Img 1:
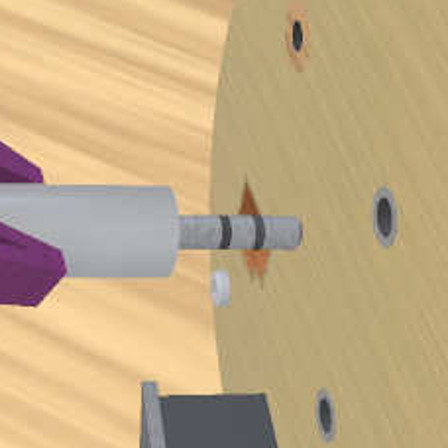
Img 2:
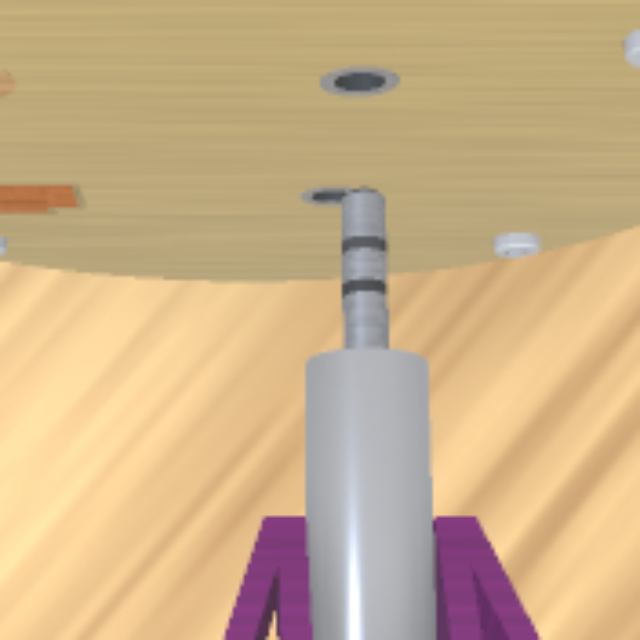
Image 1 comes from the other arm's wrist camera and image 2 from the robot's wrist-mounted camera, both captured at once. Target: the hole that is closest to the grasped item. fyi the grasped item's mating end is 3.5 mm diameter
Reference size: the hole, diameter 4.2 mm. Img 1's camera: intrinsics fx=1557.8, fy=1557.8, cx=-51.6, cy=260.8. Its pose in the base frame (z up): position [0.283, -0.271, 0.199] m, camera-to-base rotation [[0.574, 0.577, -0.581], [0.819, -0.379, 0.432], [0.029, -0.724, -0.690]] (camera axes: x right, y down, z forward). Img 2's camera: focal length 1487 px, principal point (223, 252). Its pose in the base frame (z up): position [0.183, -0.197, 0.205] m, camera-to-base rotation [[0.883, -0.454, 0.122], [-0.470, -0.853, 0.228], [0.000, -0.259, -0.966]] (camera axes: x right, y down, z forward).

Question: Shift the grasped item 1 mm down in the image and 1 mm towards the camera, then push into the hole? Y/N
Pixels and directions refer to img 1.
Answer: No. That move goes the wrong way. Swing the grasped item's rear end 4° down in the image and 2° away from the camera, pivoting on its tip. Move the grasped item 1 mm up in the image and 1 mm towards the camera. Then slide it straight in.
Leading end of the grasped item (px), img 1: (298, 233)
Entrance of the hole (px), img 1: (384, 217)
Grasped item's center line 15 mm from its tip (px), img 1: (156, 231)
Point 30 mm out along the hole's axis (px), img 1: (97, 235)
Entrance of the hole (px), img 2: (359, 81)
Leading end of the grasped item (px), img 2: (363, 193)
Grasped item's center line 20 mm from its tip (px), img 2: (367, 442)
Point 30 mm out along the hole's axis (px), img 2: (369, 457)
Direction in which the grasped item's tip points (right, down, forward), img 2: [0.02, -0.94, 0.33]
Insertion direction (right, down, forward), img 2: [0.00, -0.97, 0.26]
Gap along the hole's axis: 9 mm
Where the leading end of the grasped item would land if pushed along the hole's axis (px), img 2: (360, 87)
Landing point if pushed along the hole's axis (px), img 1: (382, 227)
